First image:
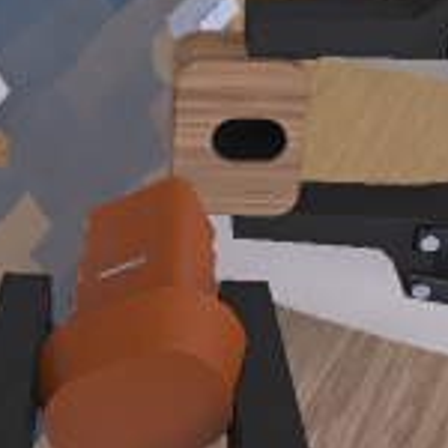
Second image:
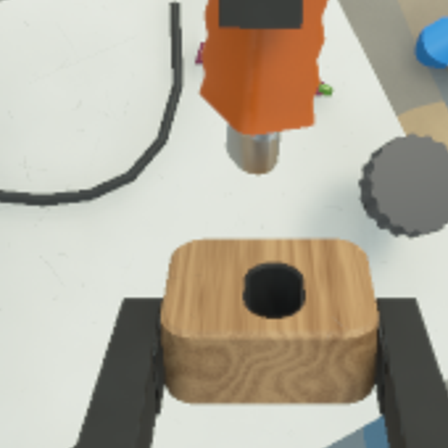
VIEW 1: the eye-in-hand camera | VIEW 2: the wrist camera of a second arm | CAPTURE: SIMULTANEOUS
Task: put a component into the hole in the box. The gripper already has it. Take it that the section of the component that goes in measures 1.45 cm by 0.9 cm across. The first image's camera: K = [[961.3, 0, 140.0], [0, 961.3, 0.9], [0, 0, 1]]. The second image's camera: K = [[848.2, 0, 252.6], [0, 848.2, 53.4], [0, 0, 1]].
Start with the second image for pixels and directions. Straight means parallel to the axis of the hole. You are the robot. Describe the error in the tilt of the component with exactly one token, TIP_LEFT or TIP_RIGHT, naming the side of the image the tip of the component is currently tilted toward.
TIP_LEFT
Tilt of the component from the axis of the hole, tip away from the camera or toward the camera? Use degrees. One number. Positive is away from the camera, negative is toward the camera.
-2
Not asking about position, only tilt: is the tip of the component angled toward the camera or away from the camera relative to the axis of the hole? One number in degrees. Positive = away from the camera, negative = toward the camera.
-2
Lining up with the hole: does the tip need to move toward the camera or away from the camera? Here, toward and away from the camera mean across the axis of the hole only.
toward
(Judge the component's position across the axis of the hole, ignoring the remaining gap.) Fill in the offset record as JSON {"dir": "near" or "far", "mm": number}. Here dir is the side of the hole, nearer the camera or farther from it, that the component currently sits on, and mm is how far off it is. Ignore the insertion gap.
{"dir": "far", "mm": 22.7}
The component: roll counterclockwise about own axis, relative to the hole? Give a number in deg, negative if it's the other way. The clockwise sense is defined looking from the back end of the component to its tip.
28
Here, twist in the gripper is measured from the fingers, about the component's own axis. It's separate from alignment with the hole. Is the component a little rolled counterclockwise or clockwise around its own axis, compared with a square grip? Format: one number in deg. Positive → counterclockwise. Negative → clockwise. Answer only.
28
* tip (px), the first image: (152, 196)
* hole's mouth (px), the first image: (249, 140)
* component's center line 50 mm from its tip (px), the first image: (142, 345)
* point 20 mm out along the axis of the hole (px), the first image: (257, 190)
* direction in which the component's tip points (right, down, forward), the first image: [0.05, -0.32, 0.95]
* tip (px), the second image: (250, 160)
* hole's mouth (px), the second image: (274, 289)
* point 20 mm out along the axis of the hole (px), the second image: (273, 204)
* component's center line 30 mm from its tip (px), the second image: (262, 31)
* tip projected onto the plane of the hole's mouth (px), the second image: (251, 225)
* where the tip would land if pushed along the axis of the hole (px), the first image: (152, 154)
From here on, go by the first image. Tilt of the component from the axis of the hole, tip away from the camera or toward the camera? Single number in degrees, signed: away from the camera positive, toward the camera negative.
5
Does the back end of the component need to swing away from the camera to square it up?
Yes
